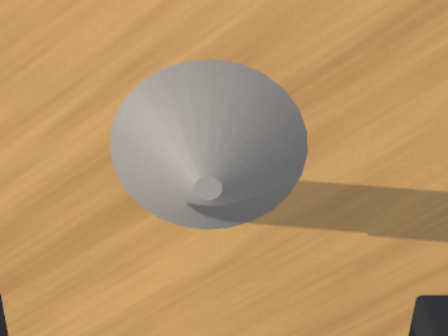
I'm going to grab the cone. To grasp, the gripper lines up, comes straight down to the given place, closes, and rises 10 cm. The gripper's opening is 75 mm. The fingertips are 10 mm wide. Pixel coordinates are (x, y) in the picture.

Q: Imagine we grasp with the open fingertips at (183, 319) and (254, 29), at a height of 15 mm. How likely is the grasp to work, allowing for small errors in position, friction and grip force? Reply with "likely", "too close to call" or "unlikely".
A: unlikely
